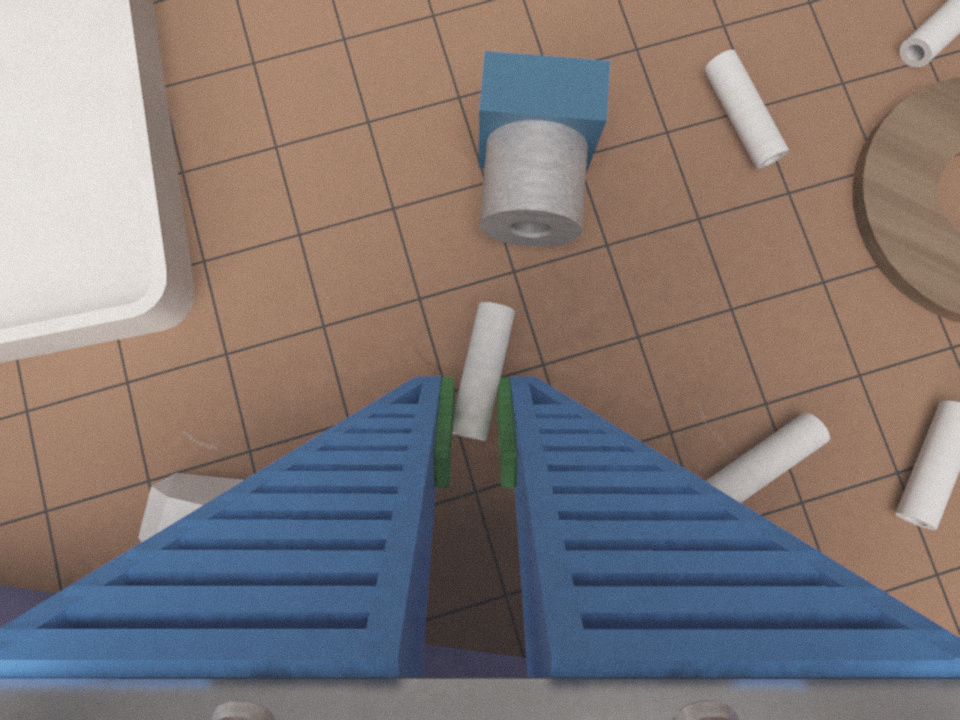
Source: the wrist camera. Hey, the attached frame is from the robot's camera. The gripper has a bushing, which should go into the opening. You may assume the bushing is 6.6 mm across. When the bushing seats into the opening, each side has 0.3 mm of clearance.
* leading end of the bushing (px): [496, 308]
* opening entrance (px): [530, 229]
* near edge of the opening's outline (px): [531, 222]
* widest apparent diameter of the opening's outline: 38 px
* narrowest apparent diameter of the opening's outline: 14 px
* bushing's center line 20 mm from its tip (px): [472, 416]
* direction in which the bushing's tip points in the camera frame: [0.22, -0.96, 0.15]
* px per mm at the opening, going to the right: 5.4
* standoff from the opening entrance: 15.7 mm
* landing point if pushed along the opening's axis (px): [503, 225]
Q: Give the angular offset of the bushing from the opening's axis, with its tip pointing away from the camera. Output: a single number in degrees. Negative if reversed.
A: 1
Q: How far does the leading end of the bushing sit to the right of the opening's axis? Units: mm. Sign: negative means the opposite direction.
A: -5.0
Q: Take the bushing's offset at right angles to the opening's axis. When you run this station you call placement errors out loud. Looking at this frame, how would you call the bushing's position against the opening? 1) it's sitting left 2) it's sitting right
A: 1
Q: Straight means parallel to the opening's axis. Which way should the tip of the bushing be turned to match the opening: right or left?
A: Left
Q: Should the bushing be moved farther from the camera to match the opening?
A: Yes
